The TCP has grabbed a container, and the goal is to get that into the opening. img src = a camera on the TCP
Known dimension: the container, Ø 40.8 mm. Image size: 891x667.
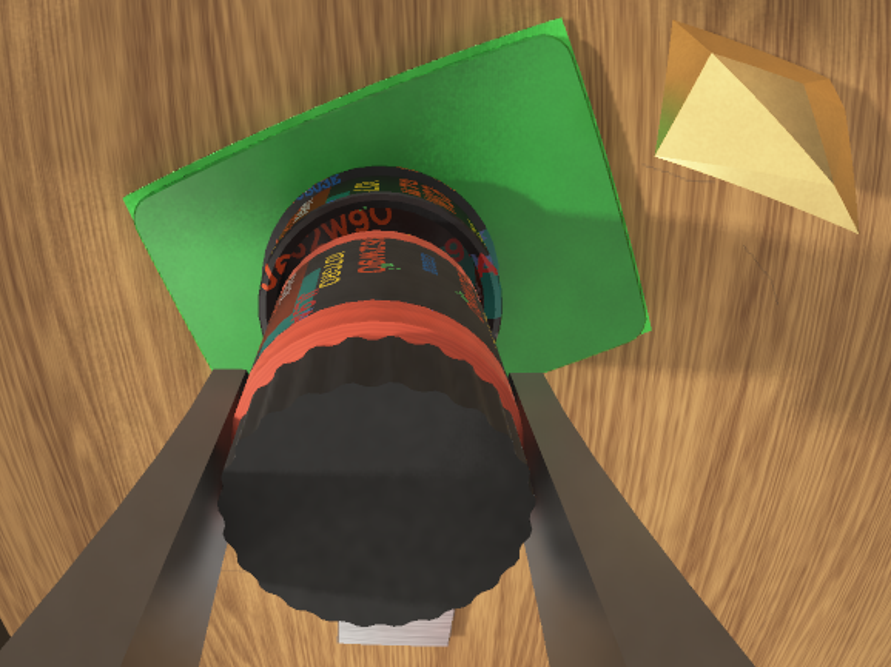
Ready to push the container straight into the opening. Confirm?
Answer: Yes. It's lined up and straight, so guide it straight in.
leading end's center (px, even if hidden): (378, 328)
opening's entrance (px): (380, 313)
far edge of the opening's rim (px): (379, 404)
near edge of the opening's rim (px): (381, 210)
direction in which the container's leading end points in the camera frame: [0.00, -0.44, 0.90]
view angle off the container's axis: 24°
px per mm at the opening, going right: 4.9
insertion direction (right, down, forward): [0.00, -0.44, 0.90]
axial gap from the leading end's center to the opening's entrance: 7.0 mm
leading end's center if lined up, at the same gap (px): (380, 326)
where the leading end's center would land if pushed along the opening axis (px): (378, 314)
